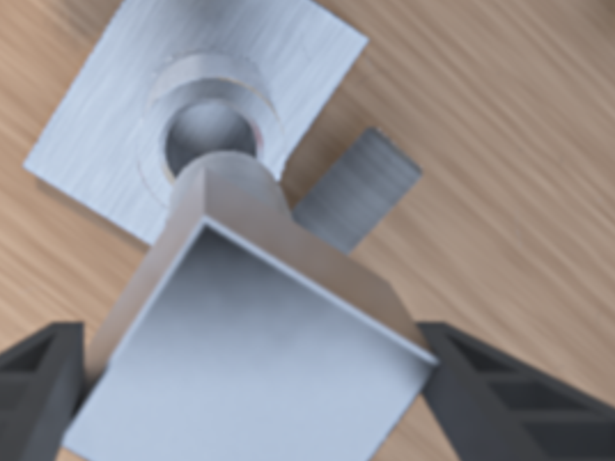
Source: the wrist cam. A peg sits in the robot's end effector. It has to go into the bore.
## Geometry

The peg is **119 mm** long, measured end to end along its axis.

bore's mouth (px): [211, 151]
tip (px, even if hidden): [226, 206]
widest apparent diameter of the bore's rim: 94 px
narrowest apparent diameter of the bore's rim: 91 px
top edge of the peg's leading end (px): [226, 158]
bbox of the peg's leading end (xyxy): [177, 158, 274, 253]
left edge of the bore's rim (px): [164, 151]
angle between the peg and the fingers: 3 deg
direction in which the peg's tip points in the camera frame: [0.00, -0.23, 0.97]
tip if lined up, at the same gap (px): [214, 208]
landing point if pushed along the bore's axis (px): [220, 150]
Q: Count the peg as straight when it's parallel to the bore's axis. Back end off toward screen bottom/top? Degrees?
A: Toward screen top, 4°
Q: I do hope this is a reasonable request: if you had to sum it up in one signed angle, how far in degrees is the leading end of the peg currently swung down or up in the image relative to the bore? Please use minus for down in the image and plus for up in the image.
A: -4°
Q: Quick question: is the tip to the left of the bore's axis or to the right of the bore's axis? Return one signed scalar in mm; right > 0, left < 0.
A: 2.8
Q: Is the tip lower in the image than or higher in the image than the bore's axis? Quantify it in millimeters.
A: 0.4 mm higher
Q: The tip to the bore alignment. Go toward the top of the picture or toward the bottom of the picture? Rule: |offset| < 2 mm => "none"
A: none
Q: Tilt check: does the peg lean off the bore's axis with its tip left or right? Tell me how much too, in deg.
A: 0 deg
